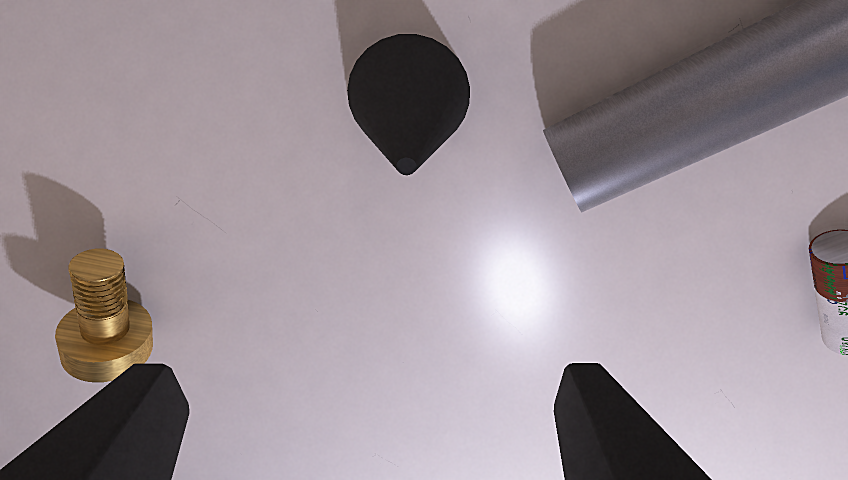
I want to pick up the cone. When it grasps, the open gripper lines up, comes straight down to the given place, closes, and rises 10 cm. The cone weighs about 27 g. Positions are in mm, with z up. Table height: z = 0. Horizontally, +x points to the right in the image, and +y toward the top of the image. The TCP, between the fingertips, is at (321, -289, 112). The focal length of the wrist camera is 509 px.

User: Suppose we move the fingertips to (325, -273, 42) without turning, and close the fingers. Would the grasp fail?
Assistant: No

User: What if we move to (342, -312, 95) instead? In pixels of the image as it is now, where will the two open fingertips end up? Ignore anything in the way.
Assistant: (302, 384) and (605, 383)

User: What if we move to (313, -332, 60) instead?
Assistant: (248, 335) and (483, 335)

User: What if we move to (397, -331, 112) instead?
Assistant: (508, 478) and (810, 477)

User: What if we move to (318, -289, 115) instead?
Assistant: (159, 399) and (546, 398)

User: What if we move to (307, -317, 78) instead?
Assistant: (198, 347) and (470, 347)

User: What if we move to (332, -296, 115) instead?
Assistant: (231, 416) and (603, 415)

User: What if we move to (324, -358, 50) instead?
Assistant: (295, 356) and (502, 356)

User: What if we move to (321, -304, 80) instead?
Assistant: (237, 323) and (526, 323)
